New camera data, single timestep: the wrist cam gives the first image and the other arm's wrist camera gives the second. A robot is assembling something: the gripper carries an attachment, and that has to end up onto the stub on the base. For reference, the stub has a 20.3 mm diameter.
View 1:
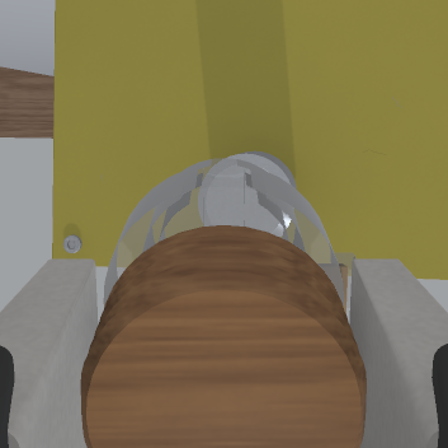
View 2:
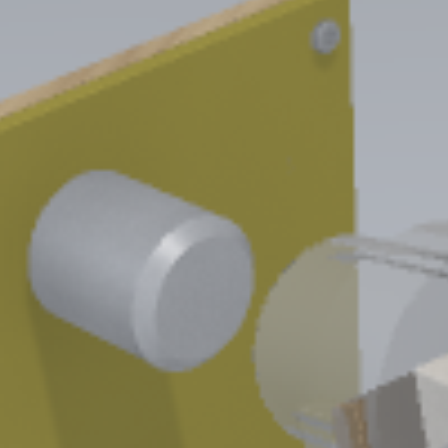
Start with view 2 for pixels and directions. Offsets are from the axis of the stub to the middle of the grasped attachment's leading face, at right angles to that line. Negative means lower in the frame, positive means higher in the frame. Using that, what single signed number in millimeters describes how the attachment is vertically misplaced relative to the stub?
+2.3 mm
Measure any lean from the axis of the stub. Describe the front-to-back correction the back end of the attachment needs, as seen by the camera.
Leaning away from the camera
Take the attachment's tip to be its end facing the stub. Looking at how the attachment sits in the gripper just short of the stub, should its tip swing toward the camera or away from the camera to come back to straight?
Its tip should swing 14° toward the camera.
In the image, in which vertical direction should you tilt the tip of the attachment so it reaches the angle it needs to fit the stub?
Up
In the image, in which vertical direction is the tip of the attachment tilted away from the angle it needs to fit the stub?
Down
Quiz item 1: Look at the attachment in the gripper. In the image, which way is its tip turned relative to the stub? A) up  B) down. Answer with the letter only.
B
